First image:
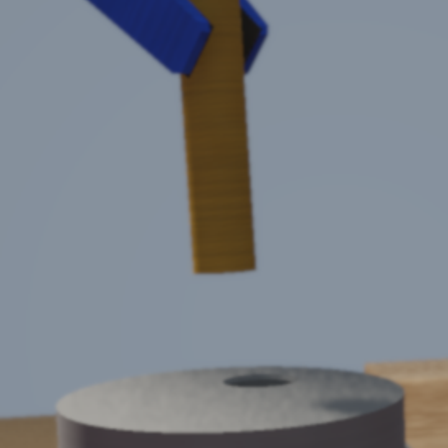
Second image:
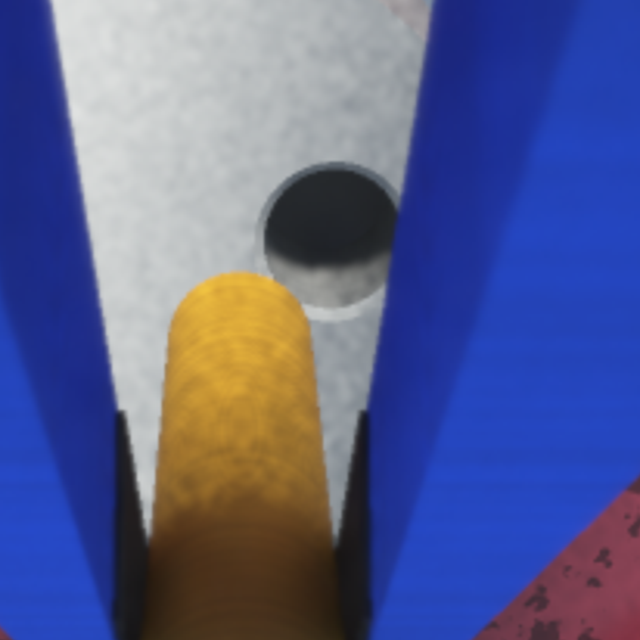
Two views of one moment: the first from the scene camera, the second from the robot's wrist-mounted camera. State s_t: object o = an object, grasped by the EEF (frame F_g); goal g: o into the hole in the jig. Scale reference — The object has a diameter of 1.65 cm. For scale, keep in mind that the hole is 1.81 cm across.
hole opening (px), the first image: [260, 380]
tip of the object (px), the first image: [224, 271]
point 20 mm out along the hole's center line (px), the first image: [257, 307]
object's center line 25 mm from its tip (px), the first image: [218, 175]
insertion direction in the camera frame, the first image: [0.03, 0.99, 0.14]
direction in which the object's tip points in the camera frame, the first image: [0.06, 0.99, 0.11]
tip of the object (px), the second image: [239, 344]
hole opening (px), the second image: [333, 244]
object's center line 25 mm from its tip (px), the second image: [240, 436]
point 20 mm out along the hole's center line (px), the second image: [340, 304]
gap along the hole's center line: 30.8 mm
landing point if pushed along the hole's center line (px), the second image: [239, 246]
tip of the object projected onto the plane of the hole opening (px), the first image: [229, 387]

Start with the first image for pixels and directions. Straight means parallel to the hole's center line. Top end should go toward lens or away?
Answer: toward

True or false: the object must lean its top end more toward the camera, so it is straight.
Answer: True

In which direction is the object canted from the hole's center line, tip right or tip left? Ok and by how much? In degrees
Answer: right, 1 degree

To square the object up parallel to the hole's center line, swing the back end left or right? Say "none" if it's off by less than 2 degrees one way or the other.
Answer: none

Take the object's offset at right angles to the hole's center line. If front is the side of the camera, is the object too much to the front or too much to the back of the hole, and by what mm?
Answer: Too much to the front, 8.8 mm.

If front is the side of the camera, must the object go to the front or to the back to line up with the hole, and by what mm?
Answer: To the back, 8.8 mm.
